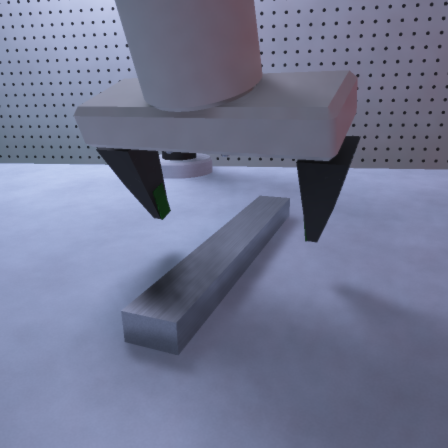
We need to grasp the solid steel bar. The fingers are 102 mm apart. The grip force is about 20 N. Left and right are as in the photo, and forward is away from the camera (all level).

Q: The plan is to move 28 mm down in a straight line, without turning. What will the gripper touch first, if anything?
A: The table
